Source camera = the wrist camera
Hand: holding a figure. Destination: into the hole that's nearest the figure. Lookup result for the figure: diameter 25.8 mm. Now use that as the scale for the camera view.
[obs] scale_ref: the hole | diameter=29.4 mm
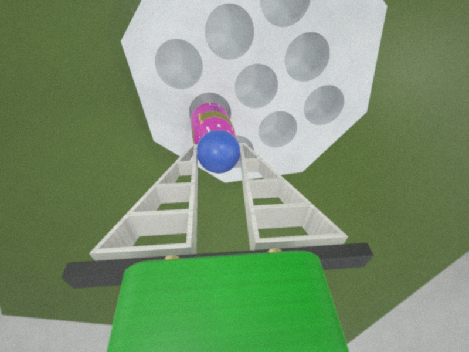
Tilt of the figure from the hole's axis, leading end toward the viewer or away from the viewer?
away
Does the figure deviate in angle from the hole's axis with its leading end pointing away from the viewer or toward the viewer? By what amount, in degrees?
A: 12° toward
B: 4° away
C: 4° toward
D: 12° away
B
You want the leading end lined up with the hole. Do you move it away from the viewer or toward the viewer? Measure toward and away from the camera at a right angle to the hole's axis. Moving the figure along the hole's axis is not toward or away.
toward
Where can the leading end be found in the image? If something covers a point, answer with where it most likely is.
(209, 121)
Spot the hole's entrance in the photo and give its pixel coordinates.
(210, 113)
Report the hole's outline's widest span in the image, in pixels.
42
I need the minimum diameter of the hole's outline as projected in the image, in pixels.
40
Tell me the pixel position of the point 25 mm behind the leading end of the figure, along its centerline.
(213, 135)
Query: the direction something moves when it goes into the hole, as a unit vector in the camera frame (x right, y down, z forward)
[-0.09, -0.57, 0.82]
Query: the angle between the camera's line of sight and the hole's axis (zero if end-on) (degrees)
21
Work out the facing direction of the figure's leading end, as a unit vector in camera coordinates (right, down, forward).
[-0.19, -0.51, 0.84]
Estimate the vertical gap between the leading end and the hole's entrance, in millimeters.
5.8
